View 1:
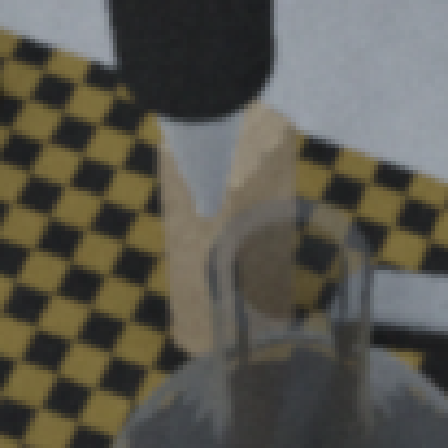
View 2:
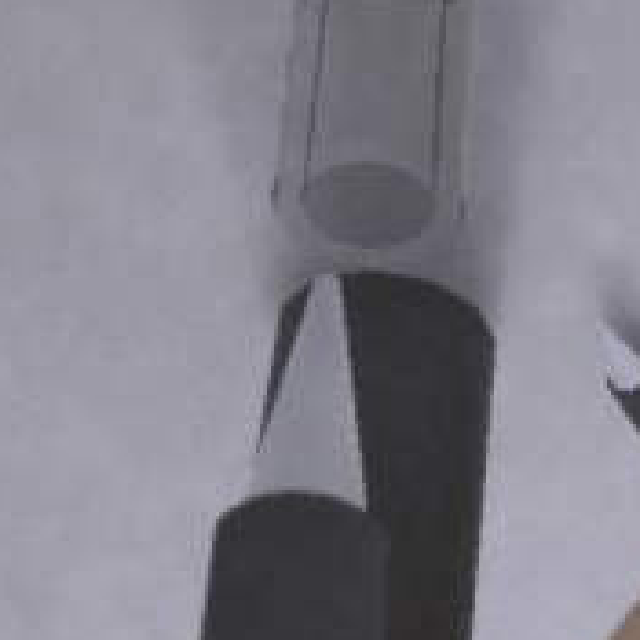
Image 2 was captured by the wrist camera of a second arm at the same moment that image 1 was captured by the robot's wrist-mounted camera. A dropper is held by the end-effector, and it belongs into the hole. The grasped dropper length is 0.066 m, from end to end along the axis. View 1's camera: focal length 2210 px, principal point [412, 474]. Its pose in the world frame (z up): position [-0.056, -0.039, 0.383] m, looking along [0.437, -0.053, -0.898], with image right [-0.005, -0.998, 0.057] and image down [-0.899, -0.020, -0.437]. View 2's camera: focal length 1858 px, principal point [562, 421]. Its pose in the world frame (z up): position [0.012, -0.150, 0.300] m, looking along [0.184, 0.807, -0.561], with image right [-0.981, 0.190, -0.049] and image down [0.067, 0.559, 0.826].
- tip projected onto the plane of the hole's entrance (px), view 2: [328, 272]
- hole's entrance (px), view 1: [290, 269]
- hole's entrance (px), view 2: [368, 206]
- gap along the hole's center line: 1 mm

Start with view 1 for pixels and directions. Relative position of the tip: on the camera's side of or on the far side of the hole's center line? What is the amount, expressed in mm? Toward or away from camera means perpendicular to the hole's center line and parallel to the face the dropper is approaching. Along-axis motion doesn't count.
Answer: far side, 6 mm

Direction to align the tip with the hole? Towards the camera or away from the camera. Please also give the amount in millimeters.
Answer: towards, 6 mm
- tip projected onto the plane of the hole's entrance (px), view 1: [209, 214]
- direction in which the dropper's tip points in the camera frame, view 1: [-0.04, 0.40, 0.91]
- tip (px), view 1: [209, 209]
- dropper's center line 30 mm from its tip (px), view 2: [297, 586]
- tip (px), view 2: [327, 281]
